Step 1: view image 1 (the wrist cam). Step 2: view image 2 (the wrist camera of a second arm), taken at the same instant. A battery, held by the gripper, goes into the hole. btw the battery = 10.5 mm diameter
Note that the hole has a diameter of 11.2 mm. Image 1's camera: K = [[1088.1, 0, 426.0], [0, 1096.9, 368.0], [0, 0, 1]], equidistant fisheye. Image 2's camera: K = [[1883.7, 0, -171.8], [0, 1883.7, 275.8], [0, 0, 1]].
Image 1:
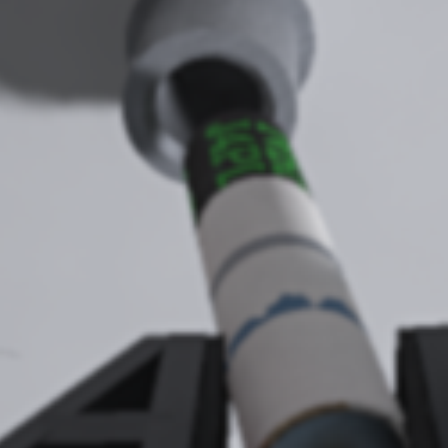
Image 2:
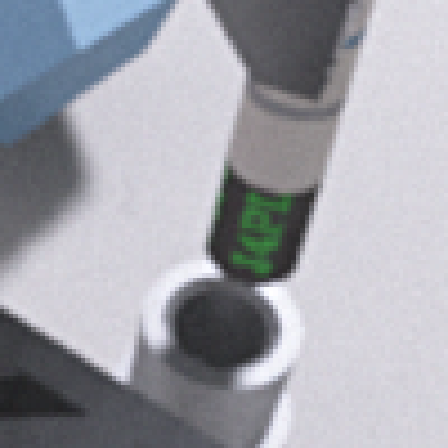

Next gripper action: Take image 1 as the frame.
Tilt the battery's back end 10° to the left and 4° away from the viewer, pivoting on its tip. Move the battery 3.3 mm to the left. Then push it straight in.
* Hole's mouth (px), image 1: [209, 111]
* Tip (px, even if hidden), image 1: [237, 159]
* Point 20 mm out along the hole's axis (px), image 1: [193, 214]
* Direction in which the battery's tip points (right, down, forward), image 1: [-0.28, -0.59, 0.76]
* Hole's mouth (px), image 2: [221, 323]
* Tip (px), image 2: [251, 256]
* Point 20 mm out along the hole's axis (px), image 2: [252, 215]
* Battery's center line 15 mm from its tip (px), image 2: [278, 153]
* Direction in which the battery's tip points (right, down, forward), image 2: [-0.04, 0.73, 0.69]
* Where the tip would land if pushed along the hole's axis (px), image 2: [237, 304]
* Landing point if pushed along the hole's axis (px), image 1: [241, 116]
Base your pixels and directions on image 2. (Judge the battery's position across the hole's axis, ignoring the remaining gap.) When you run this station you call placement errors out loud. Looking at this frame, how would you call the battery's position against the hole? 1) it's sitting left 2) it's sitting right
2
